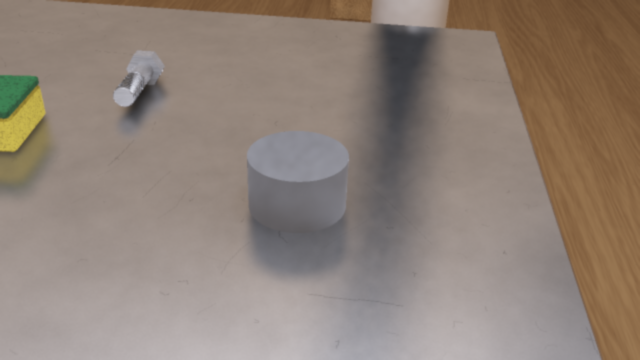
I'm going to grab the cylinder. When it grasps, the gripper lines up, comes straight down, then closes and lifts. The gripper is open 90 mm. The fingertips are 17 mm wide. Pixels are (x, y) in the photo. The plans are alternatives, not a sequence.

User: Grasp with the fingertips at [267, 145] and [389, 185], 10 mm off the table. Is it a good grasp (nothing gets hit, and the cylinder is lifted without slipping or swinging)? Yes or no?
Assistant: No

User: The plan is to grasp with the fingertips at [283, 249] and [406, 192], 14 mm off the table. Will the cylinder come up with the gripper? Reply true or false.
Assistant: false

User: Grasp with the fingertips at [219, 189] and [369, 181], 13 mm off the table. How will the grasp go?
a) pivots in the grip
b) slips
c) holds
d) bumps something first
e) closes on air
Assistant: c

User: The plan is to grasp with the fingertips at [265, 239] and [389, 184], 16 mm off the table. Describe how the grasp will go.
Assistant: It slips out as the fingers close.

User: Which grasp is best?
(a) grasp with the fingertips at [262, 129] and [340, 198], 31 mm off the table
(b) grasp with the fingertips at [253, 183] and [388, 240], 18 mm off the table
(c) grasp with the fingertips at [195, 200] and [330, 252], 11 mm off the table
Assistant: (a)

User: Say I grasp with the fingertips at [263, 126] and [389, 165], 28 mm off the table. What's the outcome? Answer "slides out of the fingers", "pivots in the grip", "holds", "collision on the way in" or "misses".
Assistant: slides out of the fingers

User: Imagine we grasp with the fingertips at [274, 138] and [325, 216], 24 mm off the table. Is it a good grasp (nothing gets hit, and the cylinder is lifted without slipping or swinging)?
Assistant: Yes

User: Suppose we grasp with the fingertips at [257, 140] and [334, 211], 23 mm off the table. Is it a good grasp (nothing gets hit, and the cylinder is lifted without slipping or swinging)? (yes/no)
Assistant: yes

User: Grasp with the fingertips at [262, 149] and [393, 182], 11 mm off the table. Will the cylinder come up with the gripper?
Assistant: No
